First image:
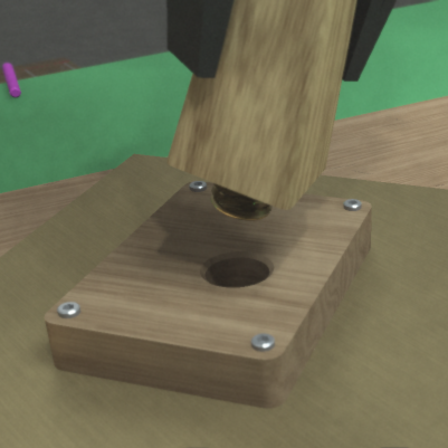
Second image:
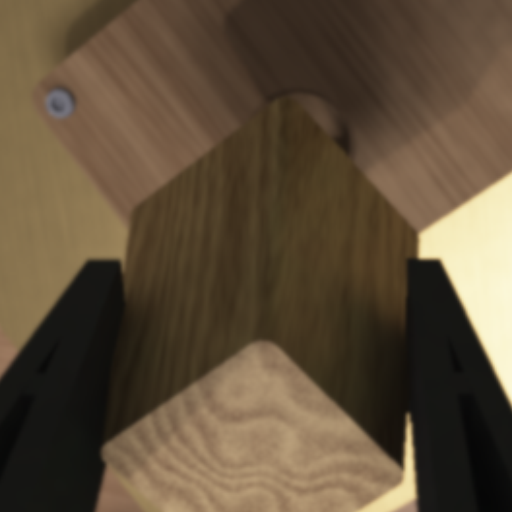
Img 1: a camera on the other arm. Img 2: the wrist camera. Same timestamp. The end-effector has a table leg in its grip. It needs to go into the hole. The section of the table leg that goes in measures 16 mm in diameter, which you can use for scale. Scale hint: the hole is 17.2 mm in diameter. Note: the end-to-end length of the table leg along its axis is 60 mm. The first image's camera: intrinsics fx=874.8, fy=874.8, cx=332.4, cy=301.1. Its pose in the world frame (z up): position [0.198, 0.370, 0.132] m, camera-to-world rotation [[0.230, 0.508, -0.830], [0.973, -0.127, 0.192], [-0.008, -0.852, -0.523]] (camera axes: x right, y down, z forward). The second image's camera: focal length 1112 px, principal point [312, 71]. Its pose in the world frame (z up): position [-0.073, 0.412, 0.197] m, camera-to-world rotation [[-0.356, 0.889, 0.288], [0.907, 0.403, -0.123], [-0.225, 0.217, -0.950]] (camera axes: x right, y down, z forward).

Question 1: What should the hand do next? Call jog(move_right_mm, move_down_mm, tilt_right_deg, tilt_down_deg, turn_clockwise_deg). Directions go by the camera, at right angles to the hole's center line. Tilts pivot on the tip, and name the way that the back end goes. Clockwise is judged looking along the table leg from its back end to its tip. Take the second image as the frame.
jog(-1.2, -2.1, -12, -10, 0)
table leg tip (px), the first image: [240, 205]
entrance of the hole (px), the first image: [237, 268]
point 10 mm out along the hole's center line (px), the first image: [234, 235]
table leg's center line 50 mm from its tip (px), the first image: [286, 12]
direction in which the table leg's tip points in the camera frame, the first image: [-0.26, 0.81, 0.53]
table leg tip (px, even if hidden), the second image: [279, 190]
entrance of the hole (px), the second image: [300, 143]
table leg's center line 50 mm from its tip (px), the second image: [259, 402]
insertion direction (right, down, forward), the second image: [0.23, -0.22, 0.95]
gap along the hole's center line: 19.0 mm
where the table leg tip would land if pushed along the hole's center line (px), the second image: [307, 155]
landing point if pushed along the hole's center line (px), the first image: [244, 270]

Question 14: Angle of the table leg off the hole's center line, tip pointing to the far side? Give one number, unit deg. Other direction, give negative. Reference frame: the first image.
4

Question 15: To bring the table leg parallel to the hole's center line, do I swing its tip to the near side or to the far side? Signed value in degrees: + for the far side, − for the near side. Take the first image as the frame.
-4
